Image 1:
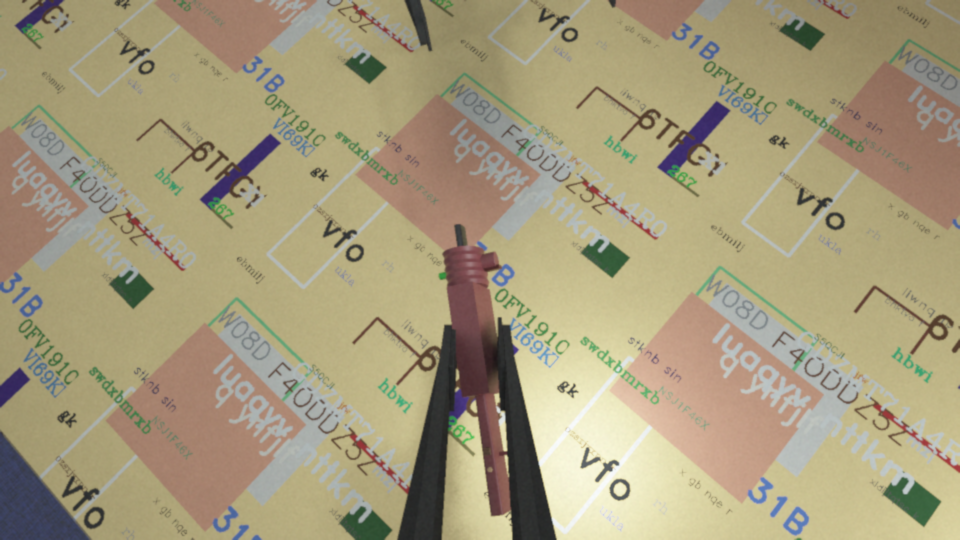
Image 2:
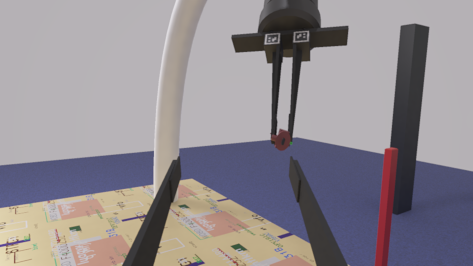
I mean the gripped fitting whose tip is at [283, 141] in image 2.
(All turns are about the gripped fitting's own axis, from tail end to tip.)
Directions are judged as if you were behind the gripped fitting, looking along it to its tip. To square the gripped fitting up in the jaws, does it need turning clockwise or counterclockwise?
Clockwise
